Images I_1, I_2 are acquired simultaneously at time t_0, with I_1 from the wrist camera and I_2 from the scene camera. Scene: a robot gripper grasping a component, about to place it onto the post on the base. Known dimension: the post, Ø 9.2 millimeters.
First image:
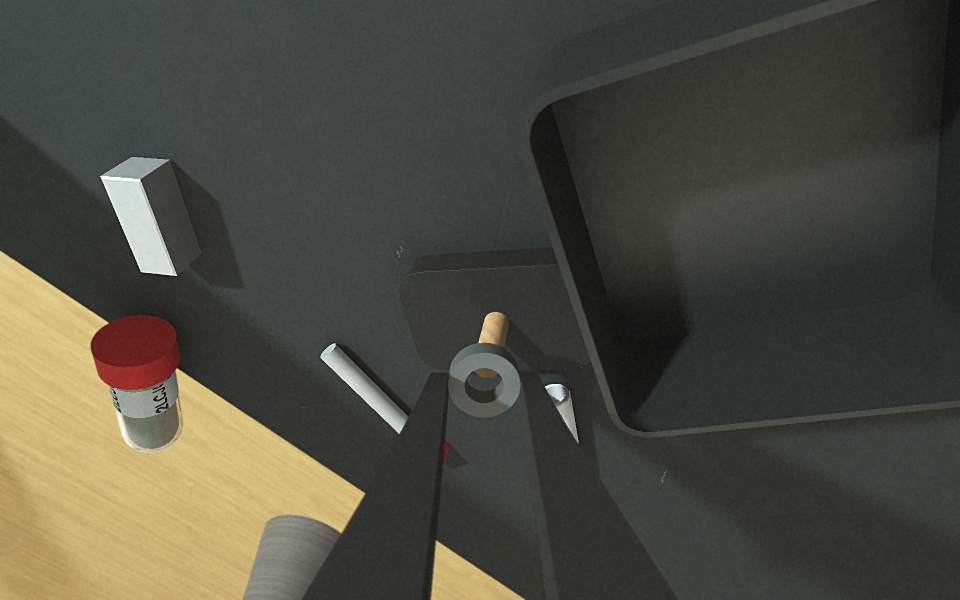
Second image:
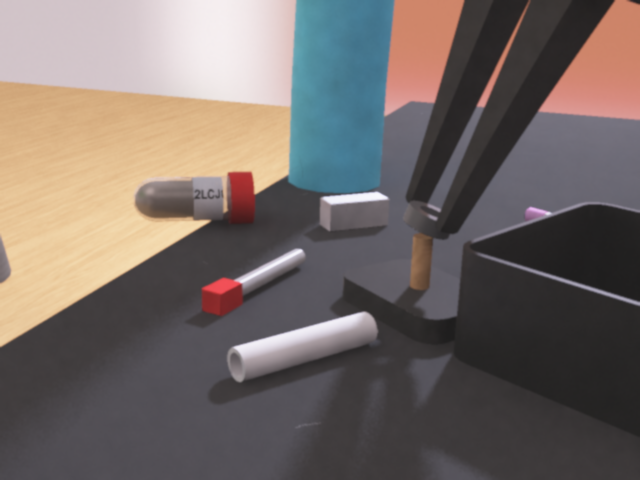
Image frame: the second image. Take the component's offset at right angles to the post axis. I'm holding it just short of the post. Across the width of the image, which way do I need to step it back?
To the left.
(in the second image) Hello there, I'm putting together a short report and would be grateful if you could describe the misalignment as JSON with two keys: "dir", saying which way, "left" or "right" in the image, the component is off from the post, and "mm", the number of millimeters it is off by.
{"dir": "right", "mm": 1}
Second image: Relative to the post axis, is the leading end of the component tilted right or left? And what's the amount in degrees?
left, 20°
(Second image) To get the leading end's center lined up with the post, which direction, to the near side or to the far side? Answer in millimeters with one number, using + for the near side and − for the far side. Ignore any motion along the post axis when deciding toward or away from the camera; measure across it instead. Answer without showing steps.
0
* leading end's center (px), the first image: (484, 373)
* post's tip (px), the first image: (485, 367)
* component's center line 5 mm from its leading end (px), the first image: (484, 381)
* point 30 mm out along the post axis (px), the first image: (469, 437)
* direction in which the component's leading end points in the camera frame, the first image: [0.00, -0.34, 0.94]
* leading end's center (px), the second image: (425, 227)
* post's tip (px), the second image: (423, 236)
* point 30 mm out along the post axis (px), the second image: (428, 172)
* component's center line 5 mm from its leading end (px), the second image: (430, 218)
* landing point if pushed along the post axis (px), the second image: (424, 236)
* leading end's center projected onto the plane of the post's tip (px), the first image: (485, 365)
